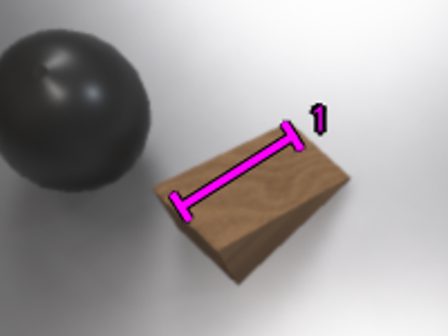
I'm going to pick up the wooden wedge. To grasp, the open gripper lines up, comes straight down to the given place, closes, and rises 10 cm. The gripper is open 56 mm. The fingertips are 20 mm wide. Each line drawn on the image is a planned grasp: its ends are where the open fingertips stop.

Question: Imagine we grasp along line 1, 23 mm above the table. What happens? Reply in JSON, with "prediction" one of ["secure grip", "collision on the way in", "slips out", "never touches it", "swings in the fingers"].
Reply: {"prediction": "collision on the way in"}
